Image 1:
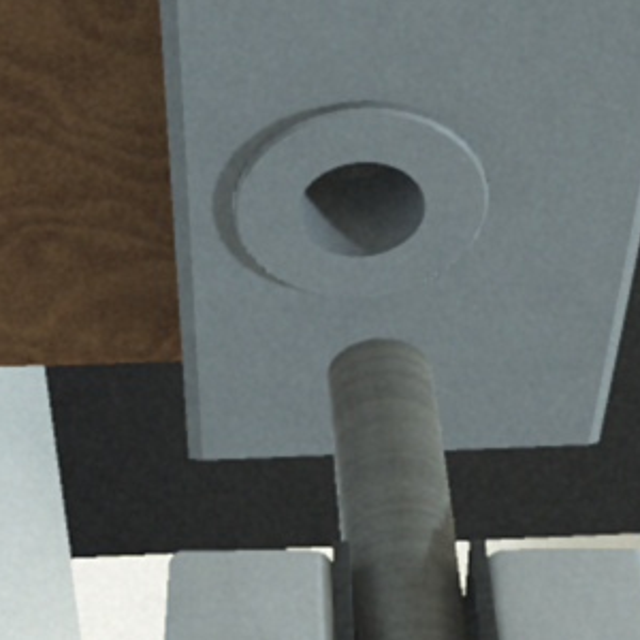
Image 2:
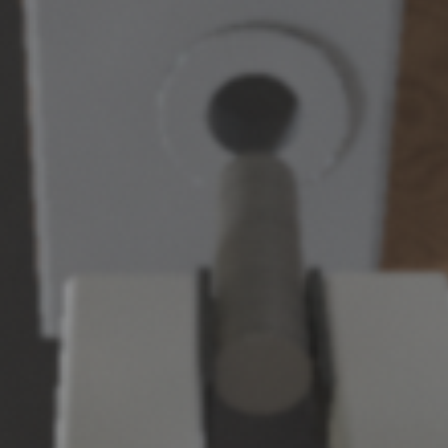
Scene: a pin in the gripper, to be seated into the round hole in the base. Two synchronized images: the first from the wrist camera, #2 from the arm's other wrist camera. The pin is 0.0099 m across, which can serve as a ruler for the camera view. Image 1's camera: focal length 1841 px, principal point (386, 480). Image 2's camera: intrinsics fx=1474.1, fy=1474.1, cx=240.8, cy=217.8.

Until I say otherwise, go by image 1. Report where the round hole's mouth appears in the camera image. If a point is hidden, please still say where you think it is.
(361, 210)

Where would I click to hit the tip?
(379, 373)

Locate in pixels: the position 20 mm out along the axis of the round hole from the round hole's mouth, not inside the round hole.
(378, 358)

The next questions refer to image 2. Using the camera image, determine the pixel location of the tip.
(256, 188)

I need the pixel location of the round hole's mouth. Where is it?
(254, 116)

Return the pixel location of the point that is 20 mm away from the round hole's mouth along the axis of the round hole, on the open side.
(256, 191)

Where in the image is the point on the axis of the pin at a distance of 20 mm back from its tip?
(259, 279)

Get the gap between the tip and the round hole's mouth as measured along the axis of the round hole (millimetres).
21.0

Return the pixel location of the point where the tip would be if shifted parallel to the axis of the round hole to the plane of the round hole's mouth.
(254, 109)

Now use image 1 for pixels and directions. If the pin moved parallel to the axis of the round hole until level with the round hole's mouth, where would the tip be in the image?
(361, 218)

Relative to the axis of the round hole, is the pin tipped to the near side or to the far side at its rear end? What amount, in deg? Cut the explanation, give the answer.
0°

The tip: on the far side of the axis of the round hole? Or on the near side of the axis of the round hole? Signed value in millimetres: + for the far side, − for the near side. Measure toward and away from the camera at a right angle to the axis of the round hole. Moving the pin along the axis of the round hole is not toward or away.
1.1

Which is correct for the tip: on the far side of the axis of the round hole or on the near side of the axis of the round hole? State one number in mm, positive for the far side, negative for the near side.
1.1
